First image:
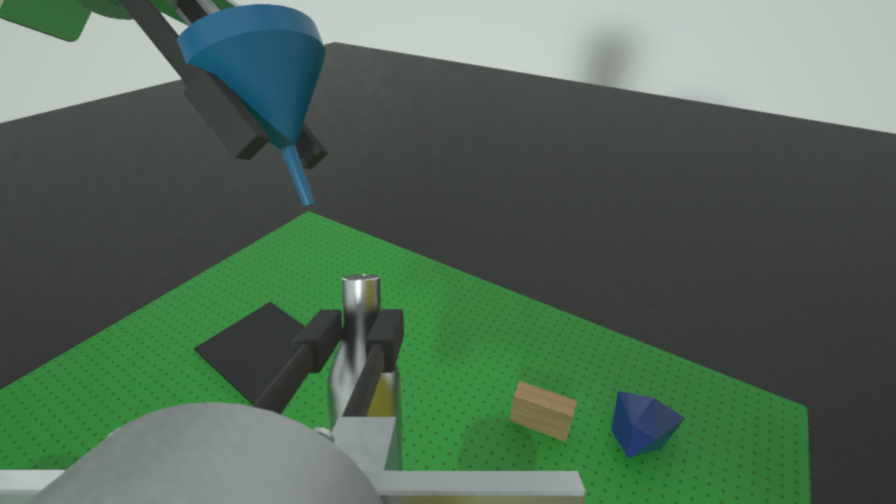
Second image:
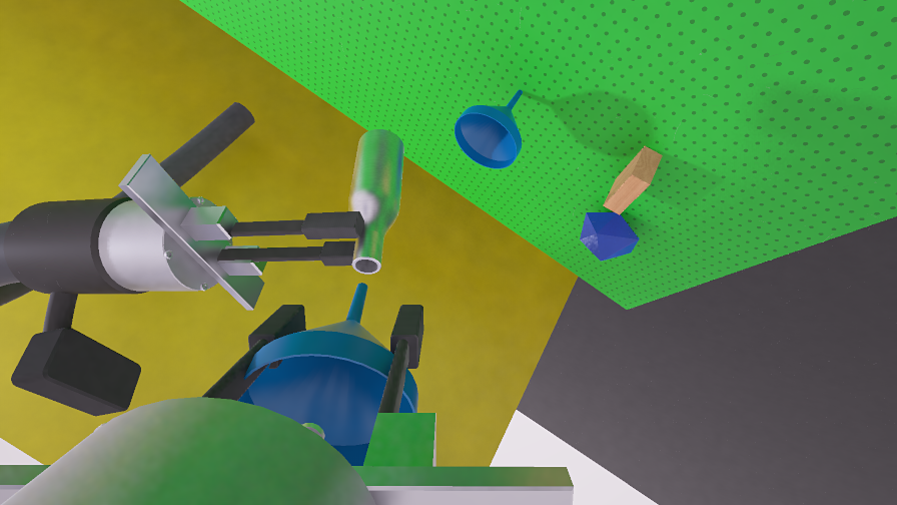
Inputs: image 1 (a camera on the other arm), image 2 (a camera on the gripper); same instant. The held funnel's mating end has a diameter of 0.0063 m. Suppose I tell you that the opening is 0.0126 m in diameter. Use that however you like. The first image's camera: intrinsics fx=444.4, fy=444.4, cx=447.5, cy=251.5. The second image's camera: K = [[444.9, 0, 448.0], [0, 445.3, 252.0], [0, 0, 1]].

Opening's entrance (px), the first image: (361, 276)
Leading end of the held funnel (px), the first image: (309, 205)
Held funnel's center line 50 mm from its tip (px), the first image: (268, 96)
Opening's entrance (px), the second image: (366, 266)
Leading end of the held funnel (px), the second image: (362, 287)
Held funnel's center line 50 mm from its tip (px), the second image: (340, 368)
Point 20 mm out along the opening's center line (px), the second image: (362, 296)
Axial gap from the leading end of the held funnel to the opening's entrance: 30.5 mm
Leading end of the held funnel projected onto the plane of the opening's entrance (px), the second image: (369, 236)
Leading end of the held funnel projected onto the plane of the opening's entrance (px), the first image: (312, 274)
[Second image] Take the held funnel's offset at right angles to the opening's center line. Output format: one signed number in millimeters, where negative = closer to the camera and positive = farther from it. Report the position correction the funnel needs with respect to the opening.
25.6
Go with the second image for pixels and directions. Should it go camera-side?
No.
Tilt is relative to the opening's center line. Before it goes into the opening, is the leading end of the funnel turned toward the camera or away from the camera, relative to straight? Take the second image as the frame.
away
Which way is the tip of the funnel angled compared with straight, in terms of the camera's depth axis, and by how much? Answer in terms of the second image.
Away from the camera, 18.9°
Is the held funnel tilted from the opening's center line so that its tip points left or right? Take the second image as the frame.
Right
